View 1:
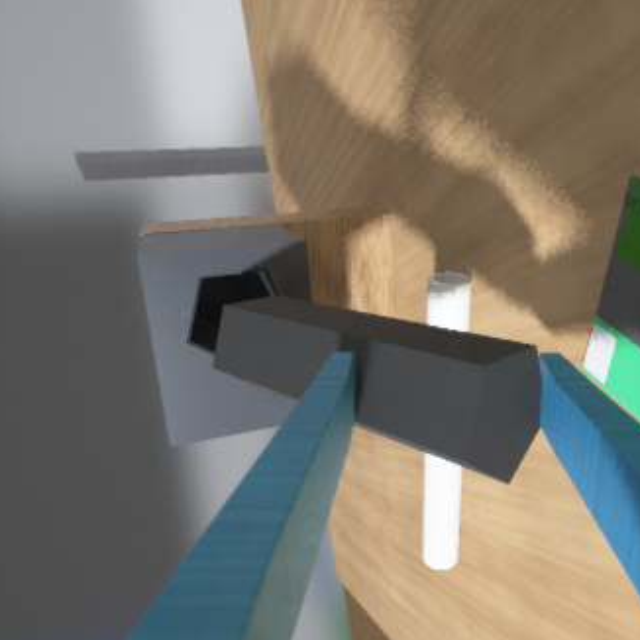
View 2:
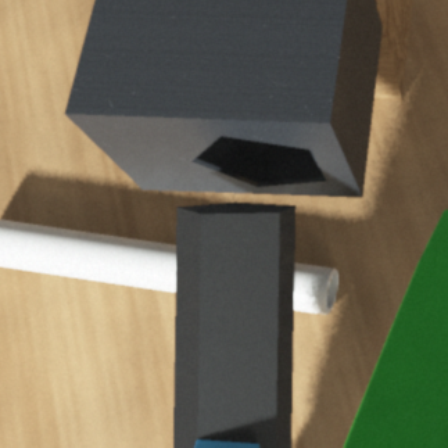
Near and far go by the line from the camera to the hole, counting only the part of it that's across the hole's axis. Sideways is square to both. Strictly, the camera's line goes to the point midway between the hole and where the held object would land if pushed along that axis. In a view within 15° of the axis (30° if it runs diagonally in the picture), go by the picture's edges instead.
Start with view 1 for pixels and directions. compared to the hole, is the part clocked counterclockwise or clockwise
clockwise

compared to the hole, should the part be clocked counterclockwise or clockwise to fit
counterclockwise

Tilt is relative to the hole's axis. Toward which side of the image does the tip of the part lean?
Left

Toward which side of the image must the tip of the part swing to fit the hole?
Right

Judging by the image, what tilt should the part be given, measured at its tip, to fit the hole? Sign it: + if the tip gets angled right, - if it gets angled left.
24°

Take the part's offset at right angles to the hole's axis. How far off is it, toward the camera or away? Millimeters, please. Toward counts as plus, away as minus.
-6 mm

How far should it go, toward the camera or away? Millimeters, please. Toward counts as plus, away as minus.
+6 mm

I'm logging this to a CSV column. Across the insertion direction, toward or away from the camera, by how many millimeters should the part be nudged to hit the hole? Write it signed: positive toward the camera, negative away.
6
